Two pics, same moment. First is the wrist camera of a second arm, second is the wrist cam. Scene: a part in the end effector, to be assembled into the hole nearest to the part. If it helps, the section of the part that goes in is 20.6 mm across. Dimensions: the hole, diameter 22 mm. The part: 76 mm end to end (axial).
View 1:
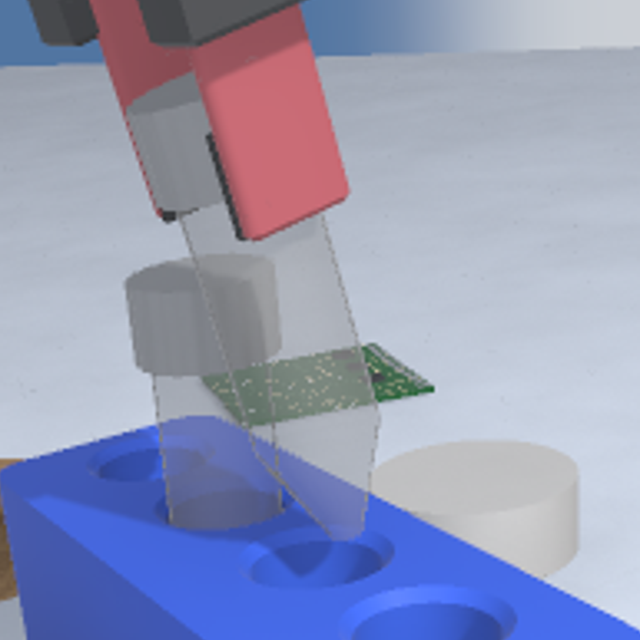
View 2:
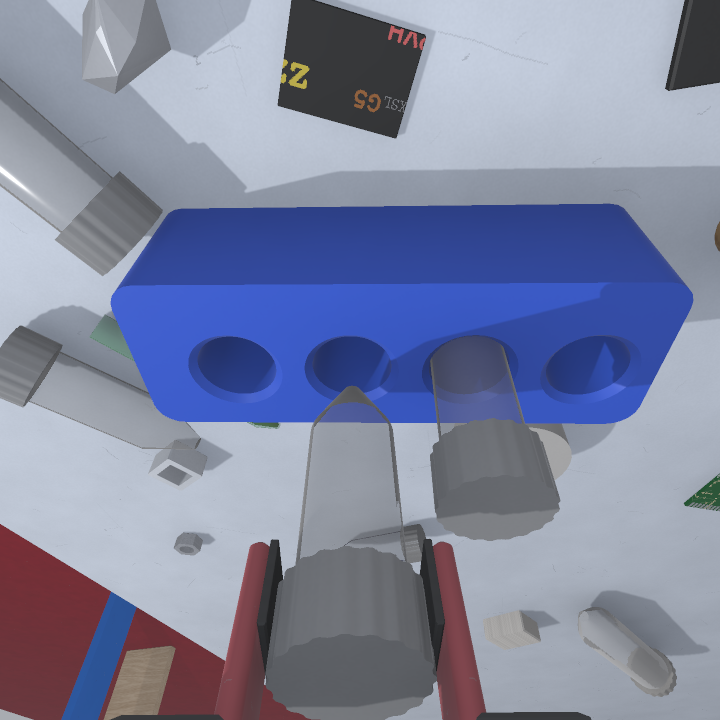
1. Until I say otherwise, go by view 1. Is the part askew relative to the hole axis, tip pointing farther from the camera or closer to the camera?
farther

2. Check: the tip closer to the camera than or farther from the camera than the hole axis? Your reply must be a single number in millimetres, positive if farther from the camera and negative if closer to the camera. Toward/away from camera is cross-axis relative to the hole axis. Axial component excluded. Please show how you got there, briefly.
View 1: tip at (347, 533), hole at (314, 555)
View 2: tip at (352, 393), hole at (351, 371)
Let g be the gap along the axis, d the offset away from view 1's camera, and s the offset to the right in view 1
s ≈ 5.6 mm
In view 1 it looks 3.2 mm out along the axis: 0.92 g + 0.4 d = 3.2
In view 2 it looks 0.5 mm across the axis (right is positive): 0.91 d - 0.42 s = 0.5
Solving: g = 2.1 mm, d = 3.1 mm
So: 3.1

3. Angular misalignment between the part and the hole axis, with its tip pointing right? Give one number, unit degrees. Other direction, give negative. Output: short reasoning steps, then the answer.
Tip at (347, 533)
50 mm back along its center line: (261, 249)
If it were straight, that would be at (324, 231)
The difference has a component of 64.2 px left
At about 6.69 px/mm, that's 64.2 / 6.69 = 9.6 mm
Its tail end leans asin(9.6 / 50) = 11° that way, so its tip points right
So: 11

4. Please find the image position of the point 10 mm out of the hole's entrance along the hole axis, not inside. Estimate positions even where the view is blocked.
(310, 499)

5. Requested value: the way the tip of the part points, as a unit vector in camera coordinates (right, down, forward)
[0.33, 0.83, 0.45]

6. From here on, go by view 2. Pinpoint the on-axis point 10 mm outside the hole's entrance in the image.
(350, 398)

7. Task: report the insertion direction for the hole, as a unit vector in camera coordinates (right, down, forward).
[0.03, -0.67, 0.74]

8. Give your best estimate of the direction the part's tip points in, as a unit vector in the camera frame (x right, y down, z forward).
[-0.01, -0.52, 0.86]

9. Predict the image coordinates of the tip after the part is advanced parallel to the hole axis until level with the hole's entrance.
(352, 387)

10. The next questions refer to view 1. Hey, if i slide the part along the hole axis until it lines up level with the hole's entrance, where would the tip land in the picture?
(348, 545)
